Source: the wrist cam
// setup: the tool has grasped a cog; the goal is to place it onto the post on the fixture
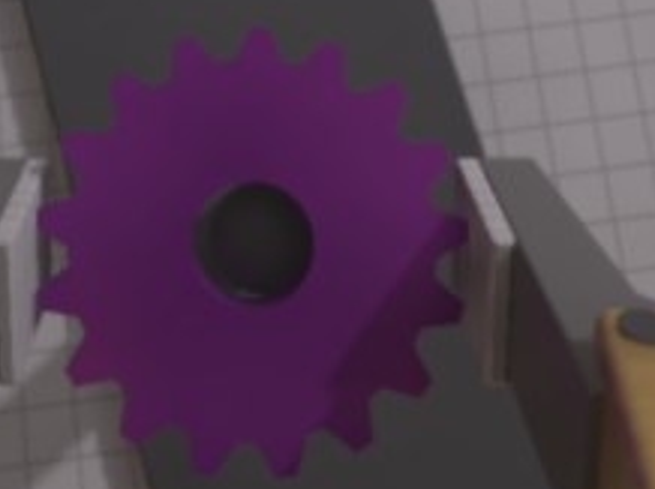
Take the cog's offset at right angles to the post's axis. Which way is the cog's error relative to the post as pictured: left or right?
Left
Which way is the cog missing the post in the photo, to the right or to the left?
It's missing it to the left.
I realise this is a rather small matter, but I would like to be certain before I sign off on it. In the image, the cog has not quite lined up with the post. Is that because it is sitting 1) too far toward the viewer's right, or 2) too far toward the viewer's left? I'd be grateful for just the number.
2
